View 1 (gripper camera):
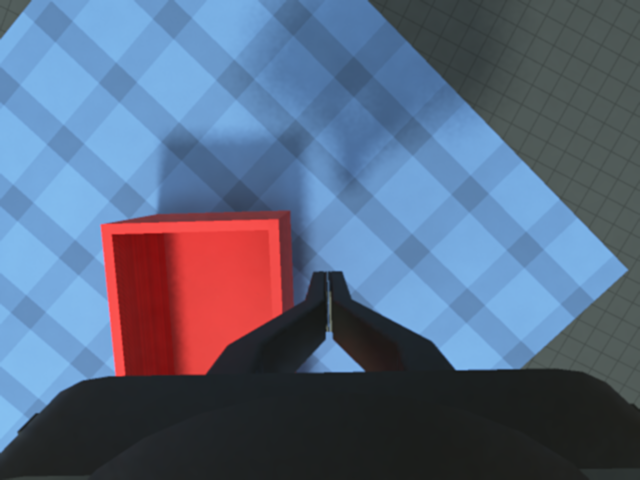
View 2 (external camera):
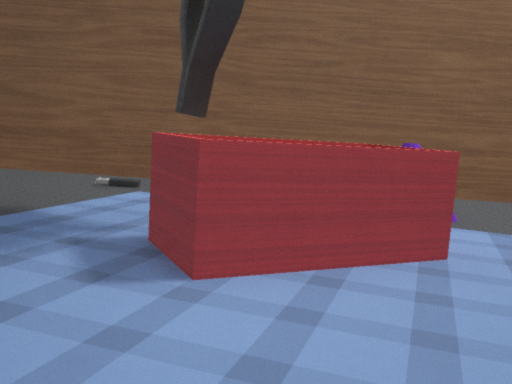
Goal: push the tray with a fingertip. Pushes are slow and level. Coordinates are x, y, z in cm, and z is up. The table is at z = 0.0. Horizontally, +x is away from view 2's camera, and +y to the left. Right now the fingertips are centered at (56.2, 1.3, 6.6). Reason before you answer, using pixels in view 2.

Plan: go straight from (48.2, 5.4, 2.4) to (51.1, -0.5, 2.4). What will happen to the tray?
Center of mass: (300, 207)
Path: (60, 206) to (210, 205)
The line of the push goes through the center of mass.
That leaves almost no lever to turn it.
Answer: It slides along with almost no turn.
